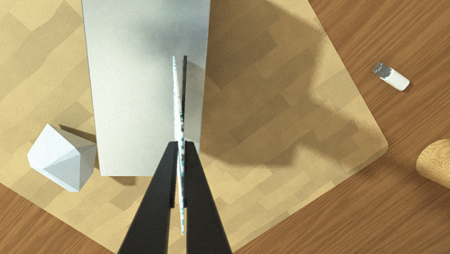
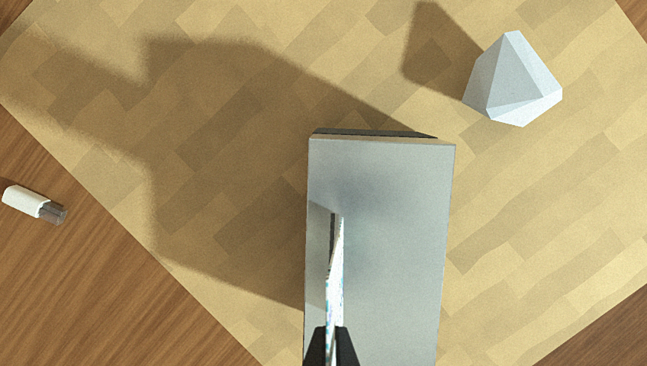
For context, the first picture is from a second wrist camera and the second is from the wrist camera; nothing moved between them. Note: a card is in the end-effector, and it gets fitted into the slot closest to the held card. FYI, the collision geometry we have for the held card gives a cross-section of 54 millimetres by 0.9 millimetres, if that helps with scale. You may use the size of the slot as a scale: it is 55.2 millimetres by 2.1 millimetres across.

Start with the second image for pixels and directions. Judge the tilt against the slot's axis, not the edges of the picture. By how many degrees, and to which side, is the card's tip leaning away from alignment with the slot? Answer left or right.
4 degrees, right
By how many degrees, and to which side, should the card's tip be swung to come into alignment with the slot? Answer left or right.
4 degrees, left
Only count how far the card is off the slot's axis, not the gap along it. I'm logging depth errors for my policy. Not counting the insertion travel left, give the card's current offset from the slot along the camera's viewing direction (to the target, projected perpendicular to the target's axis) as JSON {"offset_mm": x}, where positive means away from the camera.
{"offset_mm": 1}
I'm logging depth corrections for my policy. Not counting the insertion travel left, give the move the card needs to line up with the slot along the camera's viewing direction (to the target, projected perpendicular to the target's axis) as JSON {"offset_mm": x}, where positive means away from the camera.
{"offset_mm": -1}
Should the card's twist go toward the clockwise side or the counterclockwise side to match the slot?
clockwise
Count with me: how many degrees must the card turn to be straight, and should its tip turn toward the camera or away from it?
3 degrees, toward the camera.
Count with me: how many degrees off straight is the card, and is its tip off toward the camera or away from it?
3 degrees, away from the camera.
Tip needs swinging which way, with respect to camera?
Toward the camera.
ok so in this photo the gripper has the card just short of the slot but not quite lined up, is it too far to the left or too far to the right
too far to the right
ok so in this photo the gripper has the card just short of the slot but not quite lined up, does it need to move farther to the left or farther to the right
farther to the left
